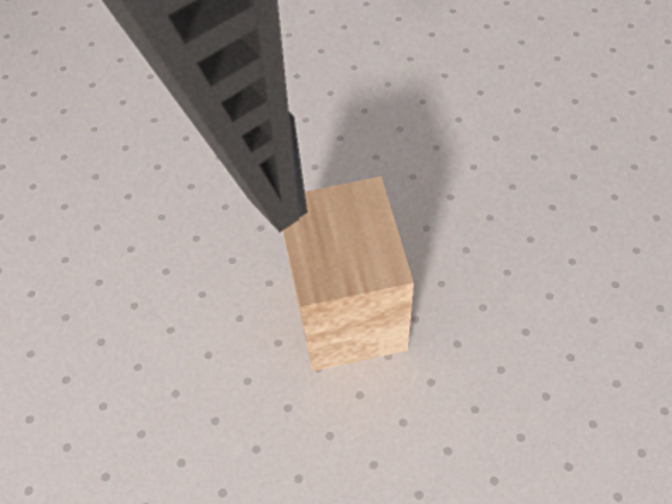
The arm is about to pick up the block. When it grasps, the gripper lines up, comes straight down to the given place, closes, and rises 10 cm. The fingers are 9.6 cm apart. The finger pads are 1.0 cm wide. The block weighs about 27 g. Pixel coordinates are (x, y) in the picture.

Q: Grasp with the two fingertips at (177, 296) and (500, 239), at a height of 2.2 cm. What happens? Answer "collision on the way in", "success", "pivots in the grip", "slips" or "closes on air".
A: success
